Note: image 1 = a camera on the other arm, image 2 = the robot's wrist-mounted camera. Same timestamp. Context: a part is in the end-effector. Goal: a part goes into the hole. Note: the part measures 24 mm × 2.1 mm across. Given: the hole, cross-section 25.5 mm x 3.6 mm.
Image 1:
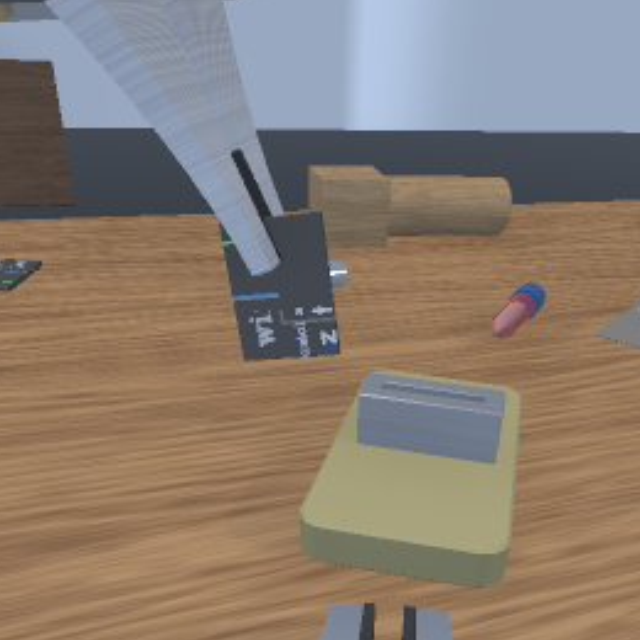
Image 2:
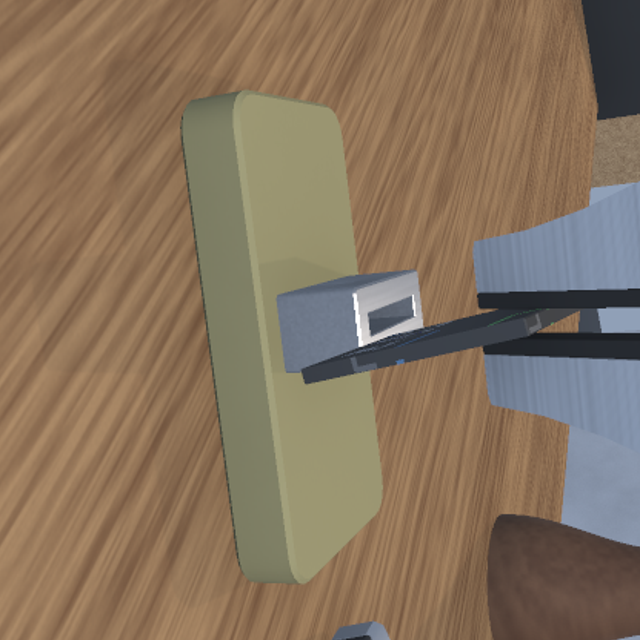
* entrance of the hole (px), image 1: (433, 392)
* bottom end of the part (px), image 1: (292, 357)
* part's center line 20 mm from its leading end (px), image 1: (278, 271)
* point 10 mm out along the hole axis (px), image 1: (438, 353)
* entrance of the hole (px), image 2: (393, 314)
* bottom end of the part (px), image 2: (350, 358)
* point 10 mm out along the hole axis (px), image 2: (449, 310)
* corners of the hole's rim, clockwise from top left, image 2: (368, 313), (413, 296), (415, 315), (370, 335)
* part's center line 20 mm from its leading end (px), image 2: (476, 329)
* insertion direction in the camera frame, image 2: [-0.92, 0.07, 0.39]
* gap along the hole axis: 5 mm
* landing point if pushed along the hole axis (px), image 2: (319, 360)
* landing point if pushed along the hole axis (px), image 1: (292, 375)
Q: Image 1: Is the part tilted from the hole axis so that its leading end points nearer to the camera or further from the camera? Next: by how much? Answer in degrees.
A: 11.9 degrees nearer
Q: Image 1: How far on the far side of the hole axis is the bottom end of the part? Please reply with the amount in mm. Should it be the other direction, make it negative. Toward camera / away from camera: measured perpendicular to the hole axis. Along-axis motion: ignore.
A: +5
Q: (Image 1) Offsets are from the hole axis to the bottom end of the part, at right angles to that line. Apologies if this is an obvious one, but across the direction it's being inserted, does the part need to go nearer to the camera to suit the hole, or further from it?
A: nearer
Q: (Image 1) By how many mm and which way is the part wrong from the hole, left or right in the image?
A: 35 mm left
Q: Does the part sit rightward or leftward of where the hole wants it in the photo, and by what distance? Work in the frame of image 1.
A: Leftward, 35 mm
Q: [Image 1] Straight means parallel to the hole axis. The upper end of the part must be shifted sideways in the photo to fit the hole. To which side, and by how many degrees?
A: Right, 9.8°
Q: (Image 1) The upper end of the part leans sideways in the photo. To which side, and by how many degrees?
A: Left, 9.8°
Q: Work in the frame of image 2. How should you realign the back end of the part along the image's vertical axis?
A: Tilt it down
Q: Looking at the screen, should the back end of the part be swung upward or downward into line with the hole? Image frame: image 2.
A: downward
